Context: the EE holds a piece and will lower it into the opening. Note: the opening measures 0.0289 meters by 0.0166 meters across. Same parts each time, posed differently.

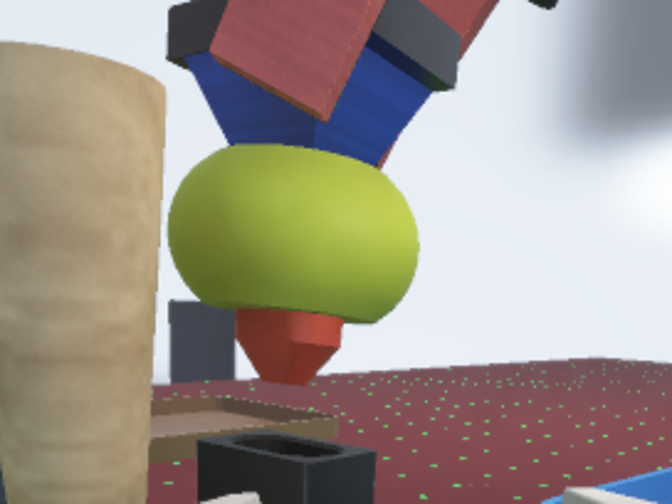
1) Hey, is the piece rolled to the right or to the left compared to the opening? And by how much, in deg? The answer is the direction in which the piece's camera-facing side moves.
0 deg

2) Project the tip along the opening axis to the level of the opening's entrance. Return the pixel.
(282, 440)

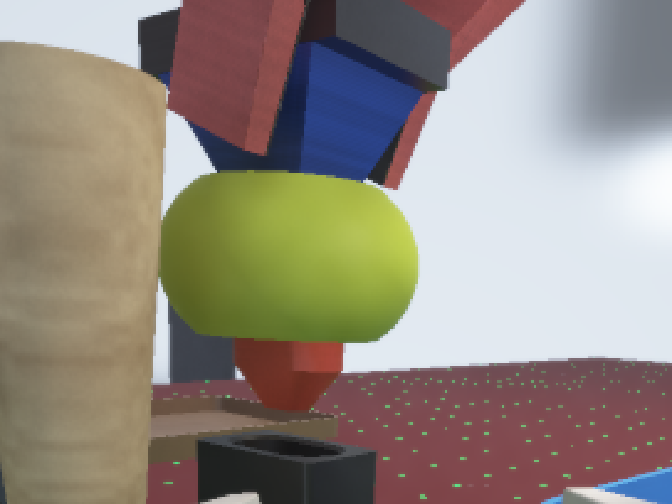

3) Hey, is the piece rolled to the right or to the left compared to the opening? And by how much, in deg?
0 deg

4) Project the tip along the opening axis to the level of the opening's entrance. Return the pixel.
(286, 444)

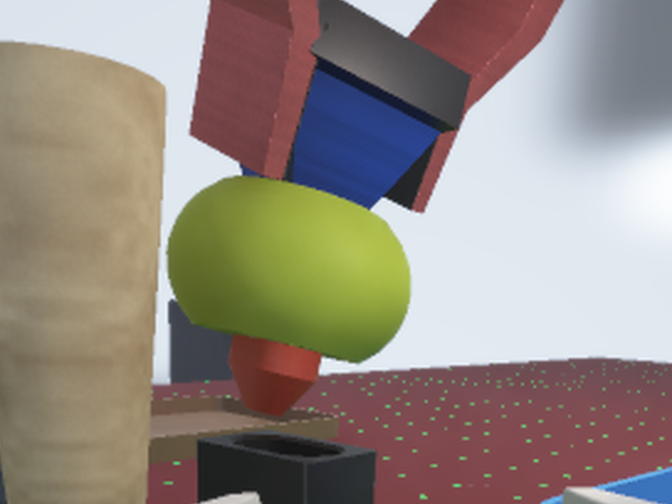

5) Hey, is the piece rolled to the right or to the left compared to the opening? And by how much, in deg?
left, 20 deg

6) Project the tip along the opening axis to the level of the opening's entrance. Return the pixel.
(262, 440)
